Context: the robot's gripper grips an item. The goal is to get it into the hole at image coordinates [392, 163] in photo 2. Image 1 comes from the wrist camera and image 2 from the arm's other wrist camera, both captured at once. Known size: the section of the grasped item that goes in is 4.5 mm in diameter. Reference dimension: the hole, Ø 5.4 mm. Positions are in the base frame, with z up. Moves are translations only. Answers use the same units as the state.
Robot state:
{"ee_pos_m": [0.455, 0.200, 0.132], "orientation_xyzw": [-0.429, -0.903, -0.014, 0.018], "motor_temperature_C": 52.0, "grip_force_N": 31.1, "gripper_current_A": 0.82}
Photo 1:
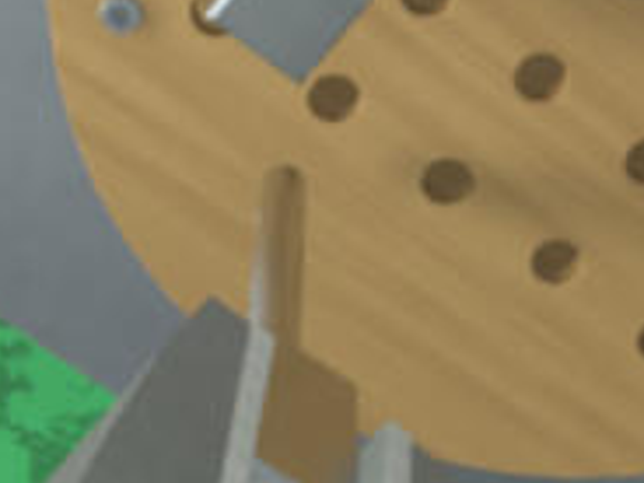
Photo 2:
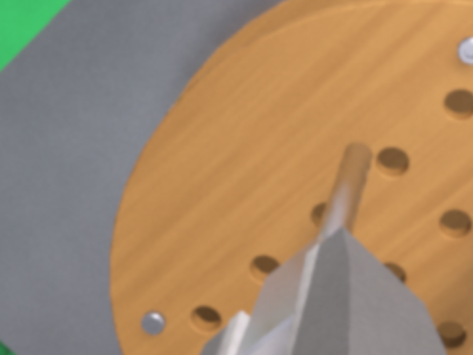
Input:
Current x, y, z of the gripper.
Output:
[0.455, 0.200, 0.132]
